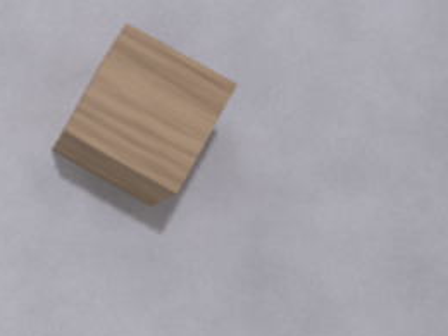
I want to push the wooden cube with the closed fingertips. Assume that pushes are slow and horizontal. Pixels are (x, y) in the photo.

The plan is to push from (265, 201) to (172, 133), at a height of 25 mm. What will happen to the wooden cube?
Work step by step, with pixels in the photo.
In the photo, it goes mostly left.
The center of mass is at (139, 119). Projected to the push's height, it's at (145, 113).
The push's line passes through the center of mass.
Pushing left, through the center of mass, slides it with almost no turn.
Answer: It slides along with almost no turn.
